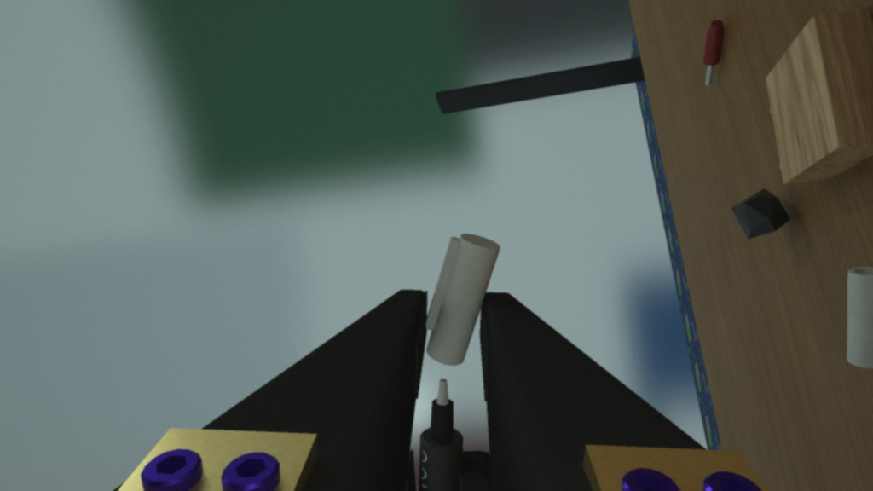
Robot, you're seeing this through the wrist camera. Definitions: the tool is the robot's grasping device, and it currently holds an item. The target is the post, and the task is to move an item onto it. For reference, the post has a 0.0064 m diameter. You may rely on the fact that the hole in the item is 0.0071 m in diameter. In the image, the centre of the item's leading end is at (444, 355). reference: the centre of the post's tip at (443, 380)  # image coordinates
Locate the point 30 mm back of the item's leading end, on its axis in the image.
(475, 256)
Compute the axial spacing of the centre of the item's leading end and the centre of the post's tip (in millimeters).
4 mm
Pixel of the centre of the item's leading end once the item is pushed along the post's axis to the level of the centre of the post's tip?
(444, 369)
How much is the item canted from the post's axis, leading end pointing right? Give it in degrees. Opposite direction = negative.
-14
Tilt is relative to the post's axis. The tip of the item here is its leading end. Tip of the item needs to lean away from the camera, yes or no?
No
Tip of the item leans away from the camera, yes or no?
Yes
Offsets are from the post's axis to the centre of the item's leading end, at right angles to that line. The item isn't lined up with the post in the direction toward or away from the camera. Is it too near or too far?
Too far
